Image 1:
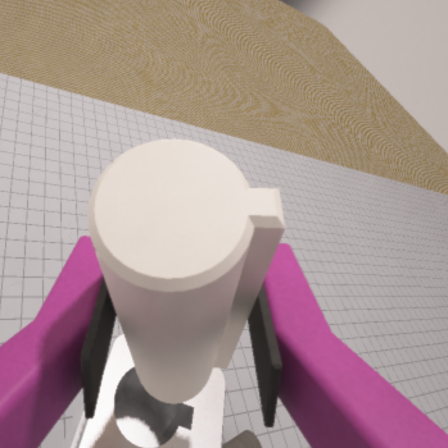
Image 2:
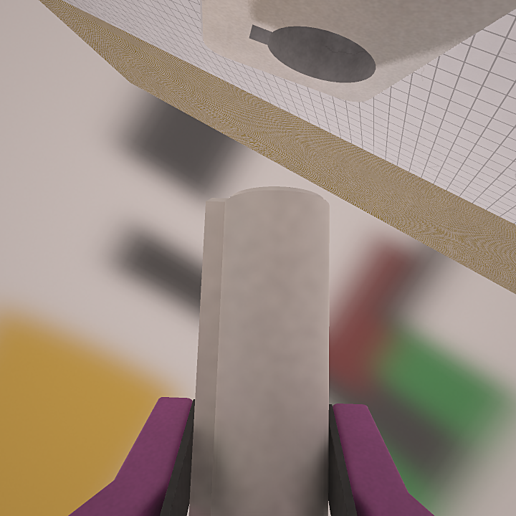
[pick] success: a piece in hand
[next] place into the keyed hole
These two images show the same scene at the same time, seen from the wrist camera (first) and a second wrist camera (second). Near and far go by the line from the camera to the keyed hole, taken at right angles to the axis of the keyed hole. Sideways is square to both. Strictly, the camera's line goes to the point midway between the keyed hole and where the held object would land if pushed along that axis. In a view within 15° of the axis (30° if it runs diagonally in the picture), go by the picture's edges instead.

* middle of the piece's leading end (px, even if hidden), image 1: (174, 354)
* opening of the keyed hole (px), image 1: (148, 402)
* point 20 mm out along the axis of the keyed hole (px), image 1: (162, 375)
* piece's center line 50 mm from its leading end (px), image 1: (173, 300)
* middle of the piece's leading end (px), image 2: (276, 202)
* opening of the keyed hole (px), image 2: (320, 57)
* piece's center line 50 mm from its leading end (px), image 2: (270, 426)
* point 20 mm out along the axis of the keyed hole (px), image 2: (294, 145)
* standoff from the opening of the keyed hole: 34 mm
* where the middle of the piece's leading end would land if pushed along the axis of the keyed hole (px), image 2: (319, 57)
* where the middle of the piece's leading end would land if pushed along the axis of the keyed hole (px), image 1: (149, 402)
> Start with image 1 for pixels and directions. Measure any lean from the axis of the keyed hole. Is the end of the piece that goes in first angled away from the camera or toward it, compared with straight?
away
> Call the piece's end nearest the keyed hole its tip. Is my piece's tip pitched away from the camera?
Yes.
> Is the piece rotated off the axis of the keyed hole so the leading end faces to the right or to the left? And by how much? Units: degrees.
right, 6°
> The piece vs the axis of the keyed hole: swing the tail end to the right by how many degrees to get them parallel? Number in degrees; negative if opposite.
6
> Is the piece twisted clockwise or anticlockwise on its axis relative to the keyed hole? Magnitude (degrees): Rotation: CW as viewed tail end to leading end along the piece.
anticlockwise, 11°
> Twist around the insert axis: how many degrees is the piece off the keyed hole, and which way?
11°, counterclockwise
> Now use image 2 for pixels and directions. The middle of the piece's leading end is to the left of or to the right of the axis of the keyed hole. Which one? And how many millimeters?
0 mm
